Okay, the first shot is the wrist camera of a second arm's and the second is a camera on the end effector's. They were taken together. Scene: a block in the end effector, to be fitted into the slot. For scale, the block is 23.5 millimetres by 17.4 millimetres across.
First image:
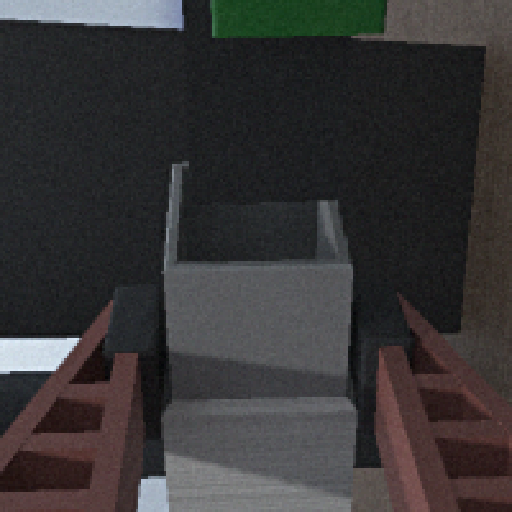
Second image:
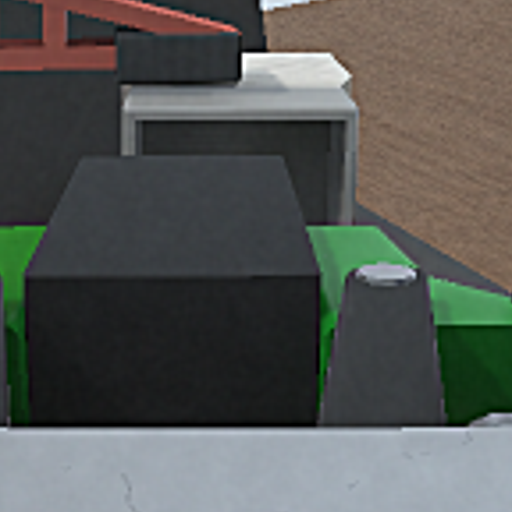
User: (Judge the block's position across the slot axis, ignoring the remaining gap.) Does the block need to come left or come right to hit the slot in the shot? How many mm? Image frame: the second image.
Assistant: Right, 7.1 mm

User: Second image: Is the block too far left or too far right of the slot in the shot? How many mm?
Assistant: Left, 7.1 mm

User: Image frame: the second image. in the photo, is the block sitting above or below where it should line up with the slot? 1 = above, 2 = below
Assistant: 2
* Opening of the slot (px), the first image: x=254, y=208
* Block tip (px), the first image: x=262, y=157
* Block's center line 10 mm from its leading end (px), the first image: x=262, y=81
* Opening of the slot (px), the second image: x=240, y=198
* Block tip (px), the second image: x=183, y=226
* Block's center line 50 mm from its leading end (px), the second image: x=173, y=372
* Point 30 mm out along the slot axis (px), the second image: x=248, y=260
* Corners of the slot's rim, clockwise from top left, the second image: x=134, y=119, x=346, y=120, x=342, y=275, x=136, y=275
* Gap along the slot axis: 11.2 mm
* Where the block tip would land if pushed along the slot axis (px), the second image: x=184, y=205
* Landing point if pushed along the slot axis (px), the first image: x=263, y=235

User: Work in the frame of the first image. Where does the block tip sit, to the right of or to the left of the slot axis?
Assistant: Right

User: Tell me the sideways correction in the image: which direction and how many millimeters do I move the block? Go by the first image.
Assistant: Left, 1.2 mm
